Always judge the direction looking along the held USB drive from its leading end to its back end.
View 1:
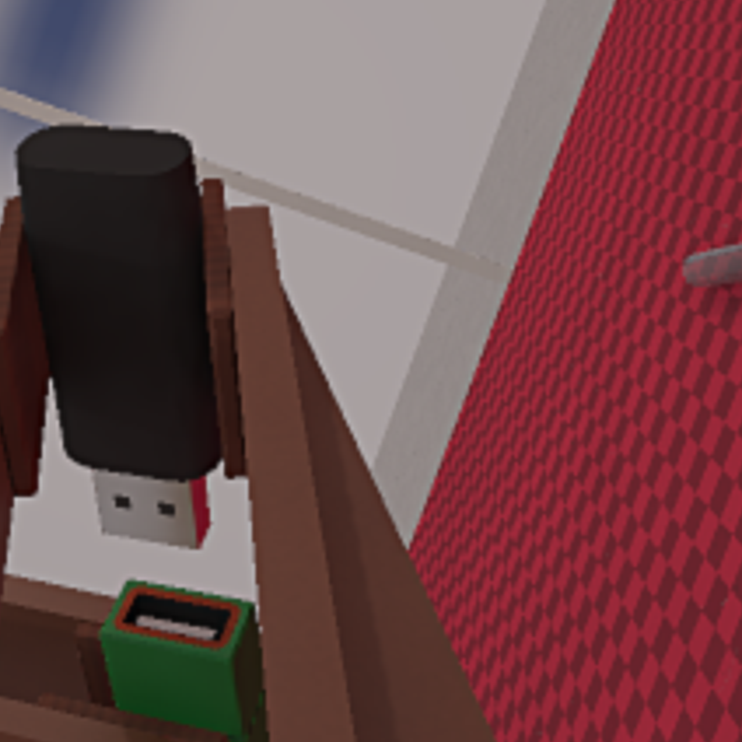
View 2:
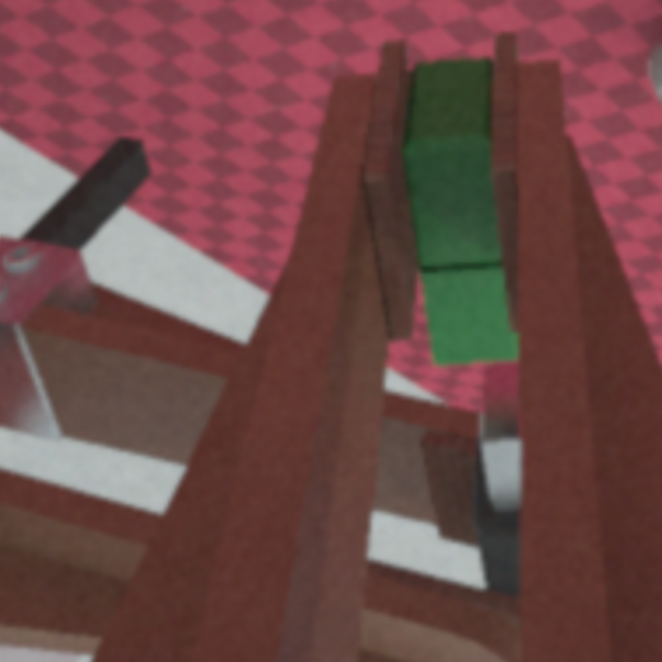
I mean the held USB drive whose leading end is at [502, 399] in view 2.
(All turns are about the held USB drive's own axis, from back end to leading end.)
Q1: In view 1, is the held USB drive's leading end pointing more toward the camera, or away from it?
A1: away
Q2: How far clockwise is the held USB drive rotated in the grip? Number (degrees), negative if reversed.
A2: -19.8
